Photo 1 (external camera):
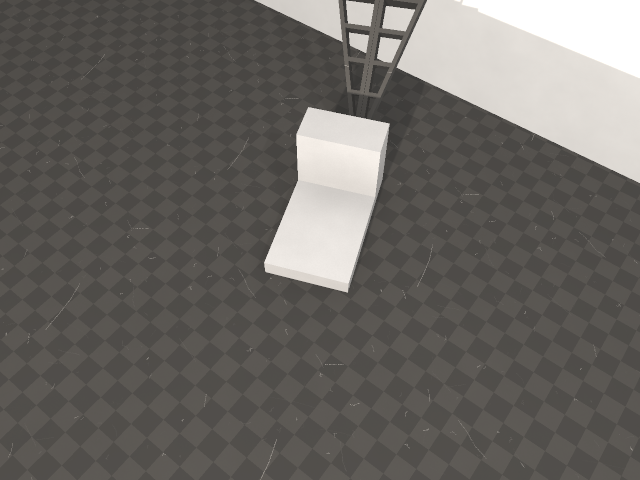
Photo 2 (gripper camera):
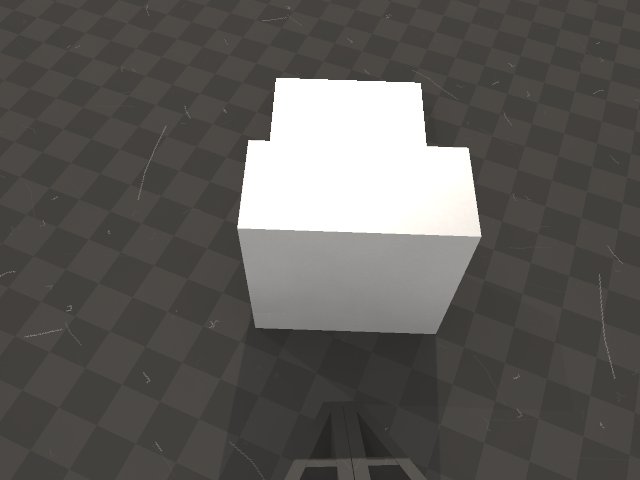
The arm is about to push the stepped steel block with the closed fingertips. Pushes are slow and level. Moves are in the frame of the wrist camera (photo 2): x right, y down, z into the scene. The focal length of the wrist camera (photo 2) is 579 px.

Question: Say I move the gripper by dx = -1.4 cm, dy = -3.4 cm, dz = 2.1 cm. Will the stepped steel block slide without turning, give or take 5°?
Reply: No.

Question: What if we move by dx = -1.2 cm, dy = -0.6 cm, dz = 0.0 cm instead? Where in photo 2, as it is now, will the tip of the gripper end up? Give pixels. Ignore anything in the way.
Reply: [298, 409]

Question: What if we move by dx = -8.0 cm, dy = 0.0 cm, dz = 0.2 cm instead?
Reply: [40, 430]
